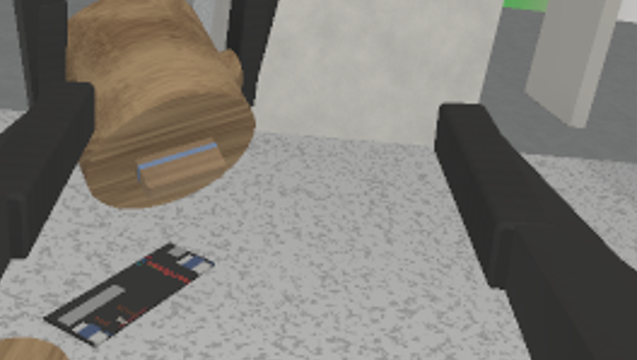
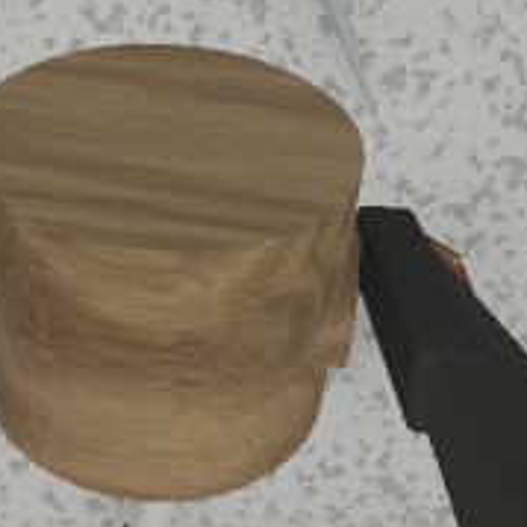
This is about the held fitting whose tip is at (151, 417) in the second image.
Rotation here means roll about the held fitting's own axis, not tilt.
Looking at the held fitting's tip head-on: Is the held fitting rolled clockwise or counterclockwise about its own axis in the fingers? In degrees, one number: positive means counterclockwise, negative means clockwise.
8.3
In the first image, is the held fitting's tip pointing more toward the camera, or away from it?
toward
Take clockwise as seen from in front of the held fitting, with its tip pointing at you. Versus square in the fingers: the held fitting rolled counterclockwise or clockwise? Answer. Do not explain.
counterclockwise
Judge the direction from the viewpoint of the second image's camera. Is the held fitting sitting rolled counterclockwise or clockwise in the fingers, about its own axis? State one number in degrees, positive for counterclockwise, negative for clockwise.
-8.3
